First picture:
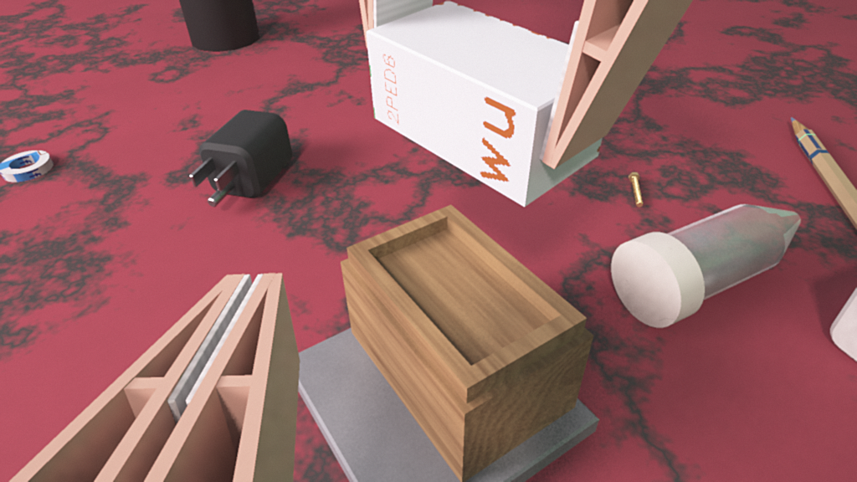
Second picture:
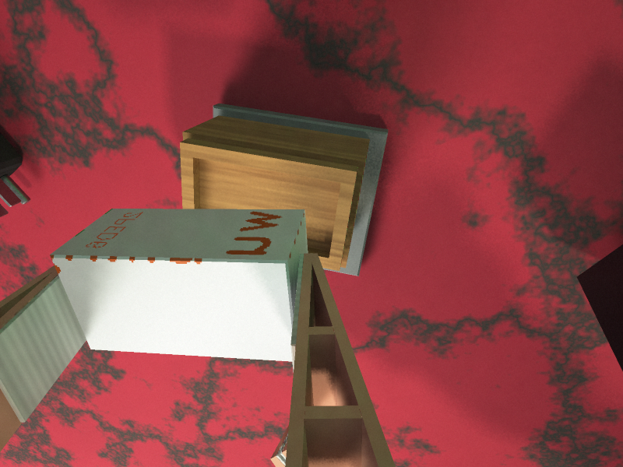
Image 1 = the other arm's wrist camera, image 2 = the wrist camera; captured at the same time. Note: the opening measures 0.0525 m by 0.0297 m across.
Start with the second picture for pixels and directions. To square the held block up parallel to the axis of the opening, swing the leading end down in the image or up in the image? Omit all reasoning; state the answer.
Down
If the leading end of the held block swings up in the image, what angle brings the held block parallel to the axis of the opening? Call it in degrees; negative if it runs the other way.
-2
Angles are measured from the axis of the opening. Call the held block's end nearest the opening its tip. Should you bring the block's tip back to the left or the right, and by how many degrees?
The right, 3°
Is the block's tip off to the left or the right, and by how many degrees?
The left, 3°
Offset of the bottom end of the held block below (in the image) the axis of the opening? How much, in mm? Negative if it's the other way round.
-6
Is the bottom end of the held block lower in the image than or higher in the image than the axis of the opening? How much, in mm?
6 mm higher
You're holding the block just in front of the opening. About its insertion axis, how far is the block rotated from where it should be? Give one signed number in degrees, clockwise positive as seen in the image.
-9°
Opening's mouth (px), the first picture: (457, 280)
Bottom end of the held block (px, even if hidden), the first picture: (480, 137)
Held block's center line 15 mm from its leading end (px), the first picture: (483, 79)
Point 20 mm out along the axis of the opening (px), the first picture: (458, 224)
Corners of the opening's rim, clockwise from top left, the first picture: (367, 250), (447, 216), (561, 314), (471, 365)
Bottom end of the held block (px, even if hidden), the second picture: (214, 253)
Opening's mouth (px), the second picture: (262, 209)
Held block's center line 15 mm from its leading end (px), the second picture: (191, 289)
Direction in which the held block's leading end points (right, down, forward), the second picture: [0.13, -0.48, 0.87]
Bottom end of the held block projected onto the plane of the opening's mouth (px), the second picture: (263, 193)
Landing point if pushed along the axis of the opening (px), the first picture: (474, 272)
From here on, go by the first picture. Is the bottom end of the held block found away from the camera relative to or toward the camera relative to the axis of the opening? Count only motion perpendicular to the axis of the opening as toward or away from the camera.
Away
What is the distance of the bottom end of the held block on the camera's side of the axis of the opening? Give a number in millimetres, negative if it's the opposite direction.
-4
